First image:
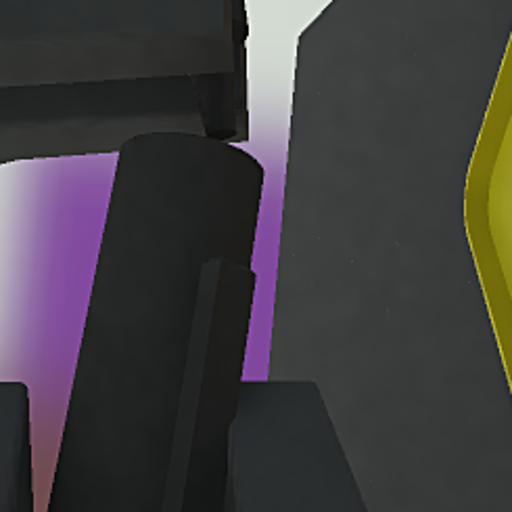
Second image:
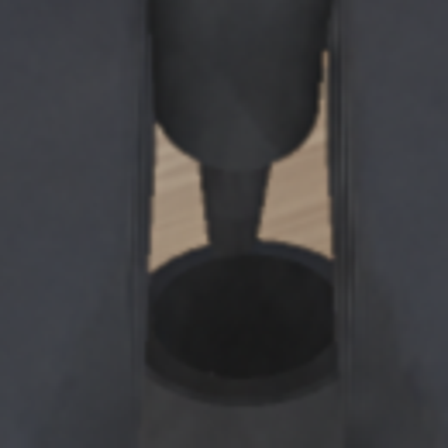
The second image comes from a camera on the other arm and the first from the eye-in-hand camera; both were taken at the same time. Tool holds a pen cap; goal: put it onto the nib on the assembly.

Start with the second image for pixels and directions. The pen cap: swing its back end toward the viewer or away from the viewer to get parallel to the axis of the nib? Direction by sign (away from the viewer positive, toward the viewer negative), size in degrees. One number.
18
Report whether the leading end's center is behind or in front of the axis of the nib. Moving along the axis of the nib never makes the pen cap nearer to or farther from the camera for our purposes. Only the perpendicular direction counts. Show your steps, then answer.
The second image: leading end at (247, 313), nib at (232, 234)
The first image: leading end at (191, 160), nib at (221, 135)
Let g be the gap along the axis, d the offset away from the second image's camera, and s the offset to the right in the second image
s ≈ 1.0 mm
In the second image it looks 4.1 mm out along the axis: 0.62 g - 0.79 d + 0.01 s = 4.1
In the first image it looks 2.0 mm out along the axis: 0.93 g - 0.03 d - 0.36 s = 2.0
Solving: g = 2.4 mm, d = -3.3 mm
=> in front
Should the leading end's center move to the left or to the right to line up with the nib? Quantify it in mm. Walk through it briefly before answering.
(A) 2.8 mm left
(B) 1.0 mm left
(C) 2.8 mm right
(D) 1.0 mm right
Leading end at (247, 313), nib at (232, 234)
Gap along the axis ≈ 2.5 mm
Pushed straight on, it lands at (248, 284)
Its miss has a component of 17.8 px to the right
Scale that way ≈ 17.37 px/mm
Offset = 17.8 / 17.37 = 1.0 mm
=> B
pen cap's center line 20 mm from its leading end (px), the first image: (157, 359)
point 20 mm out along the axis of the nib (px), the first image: (255, 331)
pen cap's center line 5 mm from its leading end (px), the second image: (249, 390)
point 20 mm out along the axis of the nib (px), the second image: (225, 447)
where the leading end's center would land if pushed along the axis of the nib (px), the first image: (188, 137)
